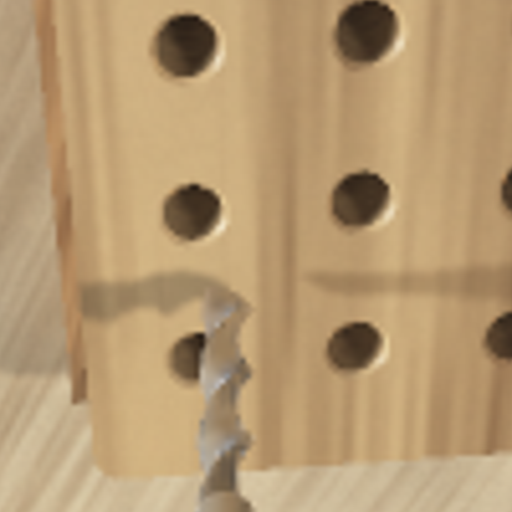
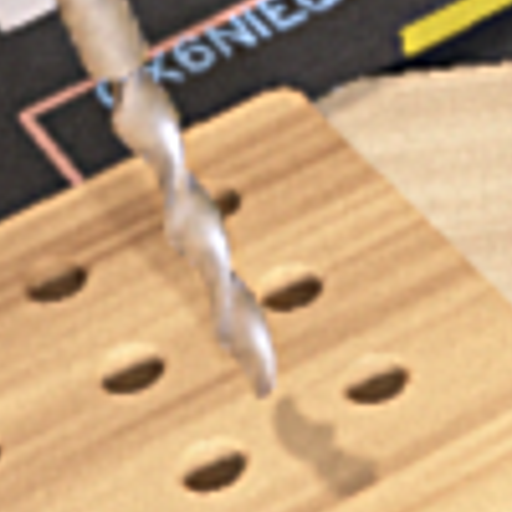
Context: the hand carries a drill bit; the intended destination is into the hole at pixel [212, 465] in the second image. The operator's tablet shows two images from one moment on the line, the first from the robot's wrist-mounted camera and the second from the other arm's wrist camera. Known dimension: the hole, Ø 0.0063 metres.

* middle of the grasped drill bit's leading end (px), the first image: [228, 301]
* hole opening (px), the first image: [193, 215]
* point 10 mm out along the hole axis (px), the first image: [198, 266]
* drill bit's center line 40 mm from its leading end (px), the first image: [225, 502]
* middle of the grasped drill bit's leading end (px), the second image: [262, 378]
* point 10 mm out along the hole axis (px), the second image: [185, 388]
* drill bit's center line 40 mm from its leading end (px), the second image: [126, 79]
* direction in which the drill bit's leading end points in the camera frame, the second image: [0.16, 0.63, 0.76]
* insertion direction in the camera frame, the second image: [0.12, 0.72, 0.68]
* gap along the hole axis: 3.8 mm
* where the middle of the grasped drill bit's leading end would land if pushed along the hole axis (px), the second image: [271, 407]
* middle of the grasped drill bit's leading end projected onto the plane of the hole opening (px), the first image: [225, 282]
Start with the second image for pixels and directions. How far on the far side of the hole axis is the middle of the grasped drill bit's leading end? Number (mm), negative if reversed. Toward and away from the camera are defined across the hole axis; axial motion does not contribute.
+5.3
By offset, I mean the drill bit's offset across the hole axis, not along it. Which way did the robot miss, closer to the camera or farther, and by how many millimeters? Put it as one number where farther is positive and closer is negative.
+5.3 mm
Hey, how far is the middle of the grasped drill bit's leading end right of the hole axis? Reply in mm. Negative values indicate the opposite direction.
+7.0
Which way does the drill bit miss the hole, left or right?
right
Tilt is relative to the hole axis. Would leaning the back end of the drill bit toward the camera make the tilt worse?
Yes
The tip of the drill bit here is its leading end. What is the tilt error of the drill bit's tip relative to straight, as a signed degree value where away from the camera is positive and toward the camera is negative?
+5°
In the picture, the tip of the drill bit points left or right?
right
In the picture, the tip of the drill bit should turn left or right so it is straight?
left
